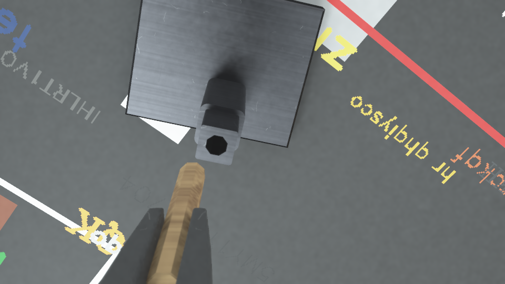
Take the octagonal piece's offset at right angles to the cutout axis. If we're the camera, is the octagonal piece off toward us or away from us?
toward us

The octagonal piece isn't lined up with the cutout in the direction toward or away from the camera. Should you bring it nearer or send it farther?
Farther

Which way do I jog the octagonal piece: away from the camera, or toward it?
away

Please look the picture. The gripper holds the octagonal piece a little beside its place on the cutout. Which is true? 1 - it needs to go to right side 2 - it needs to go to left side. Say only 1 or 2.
1

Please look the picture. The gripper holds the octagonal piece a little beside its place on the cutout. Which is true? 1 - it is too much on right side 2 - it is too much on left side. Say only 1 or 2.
2

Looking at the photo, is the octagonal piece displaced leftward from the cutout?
Yes
